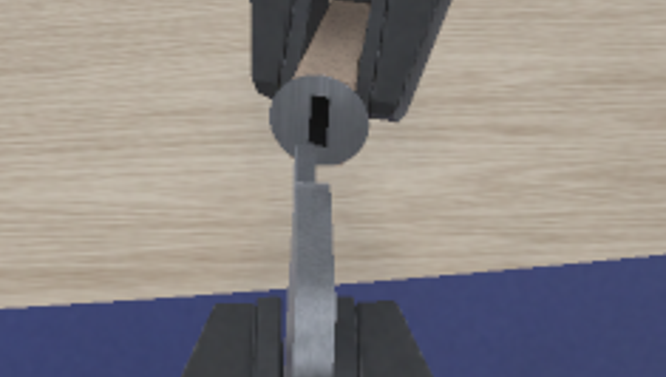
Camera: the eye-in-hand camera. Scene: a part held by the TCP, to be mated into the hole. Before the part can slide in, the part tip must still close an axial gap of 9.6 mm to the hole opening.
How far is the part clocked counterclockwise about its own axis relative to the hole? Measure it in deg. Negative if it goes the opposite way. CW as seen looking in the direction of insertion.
0
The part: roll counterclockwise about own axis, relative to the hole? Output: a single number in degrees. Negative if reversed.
0
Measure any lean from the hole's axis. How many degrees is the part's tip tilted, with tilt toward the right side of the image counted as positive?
-11°
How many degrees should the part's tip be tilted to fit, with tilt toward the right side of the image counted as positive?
11°
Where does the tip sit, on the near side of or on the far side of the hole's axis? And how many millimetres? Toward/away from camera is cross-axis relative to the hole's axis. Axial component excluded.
0.1 mm to the near side
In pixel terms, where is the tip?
(303, 156)
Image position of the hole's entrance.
(318, 121)
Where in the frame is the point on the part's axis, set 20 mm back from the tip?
(304, 248)
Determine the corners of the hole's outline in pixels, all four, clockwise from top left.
(310, 94), (330, 97), (326, 147), (307, 144)
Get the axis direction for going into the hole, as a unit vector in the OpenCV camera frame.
[0.20, -0.47, 0.86]
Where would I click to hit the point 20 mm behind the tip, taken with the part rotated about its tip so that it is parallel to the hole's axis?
(266, 246)
